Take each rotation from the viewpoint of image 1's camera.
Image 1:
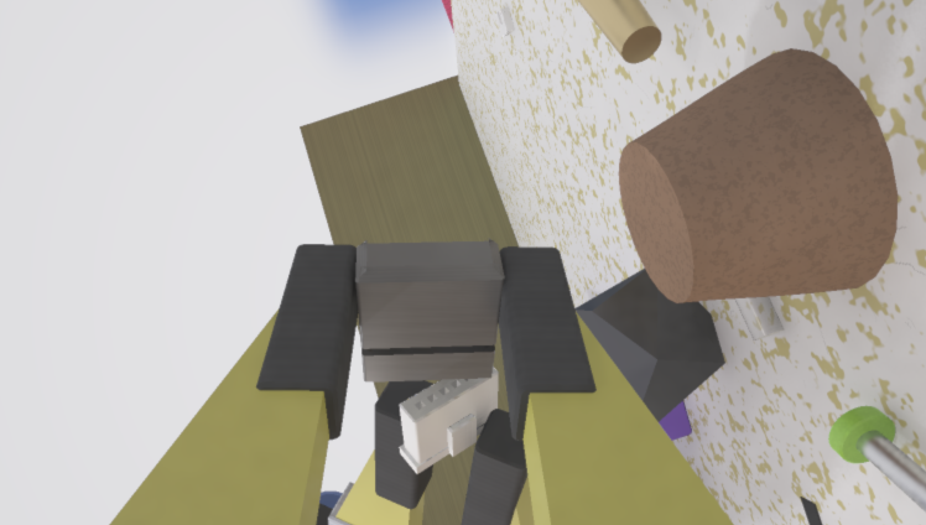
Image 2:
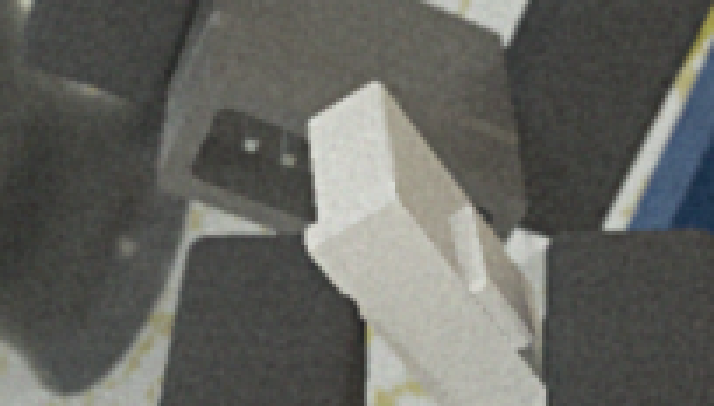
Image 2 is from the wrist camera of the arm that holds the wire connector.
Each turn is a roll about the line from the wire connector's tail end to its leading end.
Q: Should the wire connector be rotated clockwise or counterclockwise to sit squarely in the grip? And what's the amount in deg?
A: counterclockwise, 31°
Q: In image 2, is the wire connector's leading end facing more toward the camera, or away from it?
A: away
